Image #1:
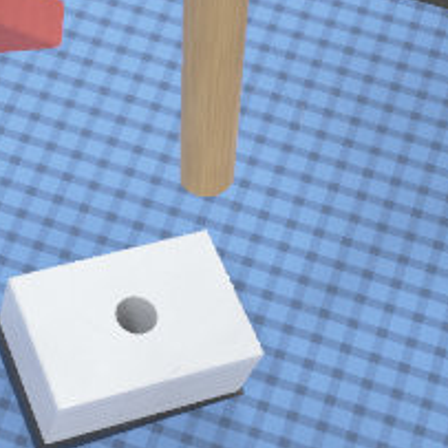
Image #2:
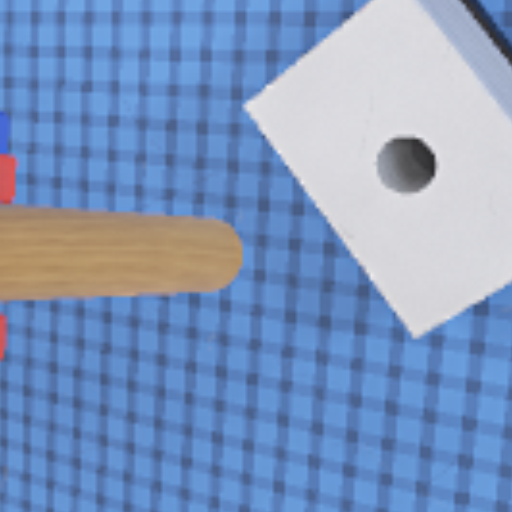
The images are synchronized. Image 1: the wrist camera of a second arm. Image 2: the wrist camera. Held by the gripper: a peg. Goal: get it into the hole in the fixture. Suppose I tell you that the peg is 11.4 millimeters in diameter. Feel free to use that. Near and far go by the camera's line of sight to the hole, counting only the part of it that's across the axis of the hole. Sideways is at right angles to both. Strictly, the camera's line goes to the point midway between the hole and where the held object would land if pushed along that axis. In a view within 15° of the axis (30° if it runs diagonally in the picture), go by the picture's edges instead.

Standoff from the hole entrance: 74.6 mm
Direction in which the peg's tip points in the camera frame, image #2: [0.60, -0.02, 0.80]
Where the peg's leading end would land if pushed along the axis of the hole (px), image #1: (132, 336)
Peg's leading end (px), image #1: (206, 174)
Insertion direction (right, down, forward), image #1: [-0.10, 0.42, 0.90]
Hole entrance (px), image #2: (405, 165)
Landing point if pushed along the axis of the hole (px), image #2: (371, 167)
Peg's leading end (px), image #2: (207, 254)
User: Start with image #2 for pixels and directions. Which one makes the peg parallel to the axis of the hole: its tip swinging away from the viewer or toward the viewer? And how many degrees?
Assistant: 7° toward
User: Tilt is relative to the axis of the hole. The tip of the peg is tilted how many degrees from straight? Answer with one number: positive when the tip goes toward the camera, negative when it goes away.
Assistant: -7°
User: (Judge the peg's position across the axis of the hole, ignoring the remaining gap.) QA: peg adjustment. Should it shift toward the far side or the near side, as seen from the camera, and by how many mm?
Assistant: Near side, 6.2 mm
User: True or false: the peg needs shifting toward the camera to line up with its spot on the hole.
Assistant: True
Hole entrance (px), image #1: (136, 315)
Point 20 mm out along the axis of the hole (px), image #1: (153, 277)
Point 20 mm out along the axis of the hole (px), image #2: (371, 184)
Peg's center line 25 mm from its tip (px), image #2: (128, 254)
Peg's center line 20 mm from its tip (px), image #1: (210, 109)
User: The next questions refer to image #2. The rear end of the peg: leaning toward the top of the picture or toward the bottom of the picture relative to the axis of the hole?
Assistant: Up
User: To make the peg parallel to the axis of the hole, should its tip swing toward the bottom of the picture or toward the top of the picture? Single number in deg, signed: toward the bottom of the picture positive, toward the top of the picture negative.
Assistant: -12
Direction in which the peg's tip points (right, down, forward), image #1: [0.13, 0.48, 0.87]
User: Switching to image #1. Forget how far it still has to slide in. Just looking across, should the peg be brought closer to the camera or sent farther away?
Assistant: farther away
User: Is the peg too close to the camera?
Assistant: Yes.
